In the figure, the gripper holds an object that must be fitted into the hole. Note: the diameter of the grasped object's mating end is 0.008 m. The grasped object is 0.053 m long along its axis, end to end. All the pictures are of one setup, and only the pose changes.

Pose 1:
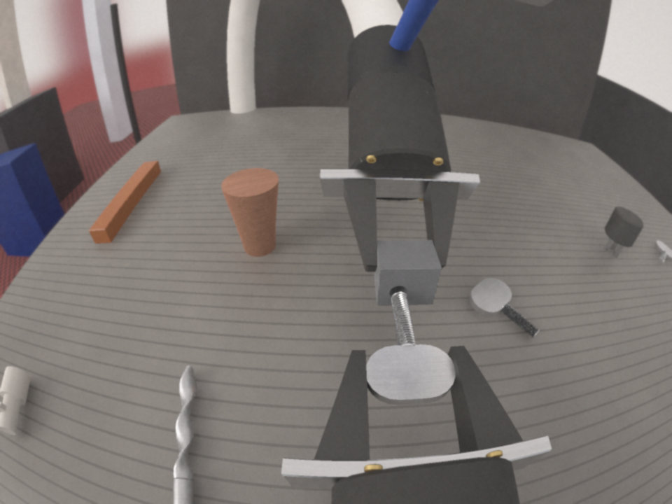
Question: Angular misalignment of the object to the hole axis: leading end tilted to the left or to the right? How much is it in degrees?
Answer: 0°

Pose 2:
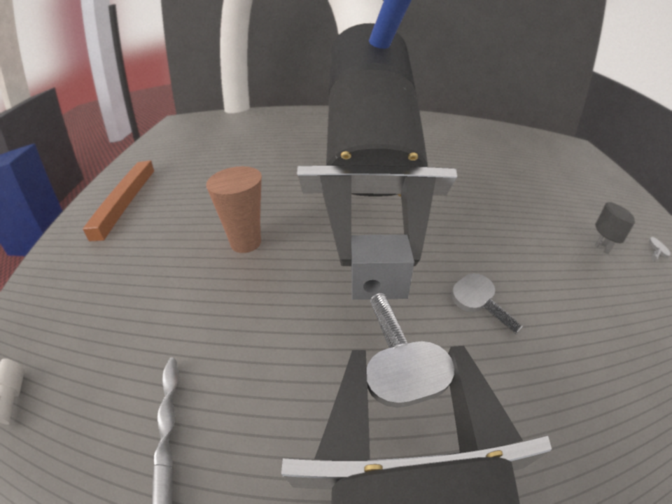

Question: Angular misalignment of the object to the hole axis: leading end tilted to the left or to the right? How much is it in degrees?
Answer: 14° left
